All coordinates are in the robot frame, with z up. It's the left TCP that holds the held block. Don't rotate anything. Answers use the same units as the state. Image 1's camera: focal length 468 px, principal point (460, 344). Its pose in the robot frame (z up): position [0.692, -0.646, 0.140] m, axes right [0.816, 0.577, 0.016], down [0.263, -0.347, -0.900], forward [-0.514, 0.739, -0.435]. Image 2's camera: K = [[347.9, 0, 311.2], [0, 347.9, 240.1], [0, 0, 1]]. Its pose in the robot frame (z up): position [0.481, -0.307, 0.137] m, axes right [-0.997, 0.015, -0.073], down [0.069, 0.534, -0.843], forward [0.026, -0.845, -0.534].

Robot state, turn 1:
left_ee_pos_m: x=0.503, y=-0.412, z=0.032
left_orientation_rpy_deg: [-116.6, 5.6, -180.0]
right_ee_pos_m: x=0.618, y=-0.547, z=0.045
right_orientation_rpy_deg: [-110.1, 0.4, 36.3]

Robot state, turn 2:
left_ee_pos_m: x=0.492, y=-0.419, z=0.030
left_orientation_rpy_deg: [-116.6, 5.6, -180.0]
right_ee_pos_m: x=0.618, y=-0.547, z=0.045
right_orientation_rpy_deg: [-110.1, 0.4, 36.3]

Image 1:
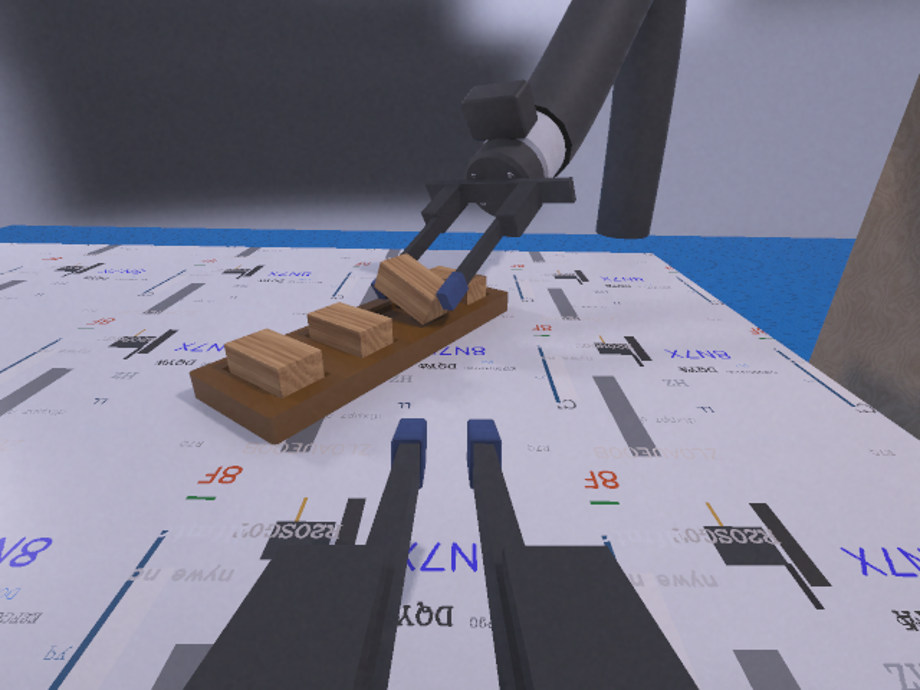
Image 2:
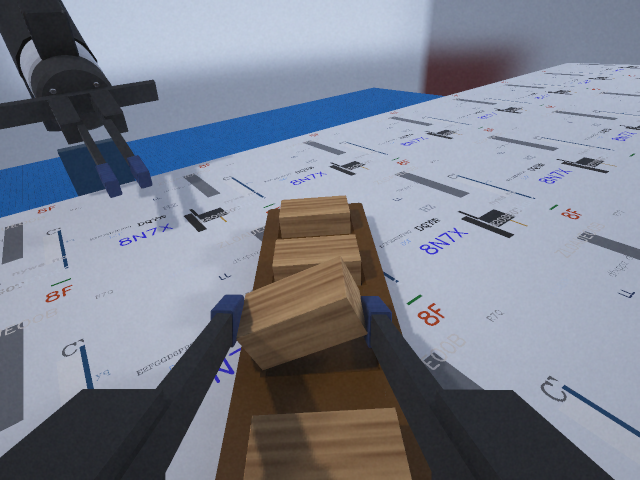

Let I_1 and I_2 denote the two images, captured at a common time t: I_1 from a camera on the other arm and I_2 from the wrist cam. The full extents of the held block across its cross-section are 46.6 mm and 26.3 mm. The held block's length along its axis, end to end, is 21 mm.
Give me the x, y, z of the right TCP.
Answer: x=0.618, y=-0.547, z=0.045

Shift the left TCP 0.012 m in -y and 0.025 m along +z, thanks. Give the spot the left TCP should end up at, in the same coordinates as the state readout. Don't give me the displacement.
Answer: x=0.492, y=-0.431, z=0.055

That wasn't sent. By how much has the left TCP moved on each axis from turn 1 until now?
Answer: x=-0.011, y=-0.007, z=-0.002
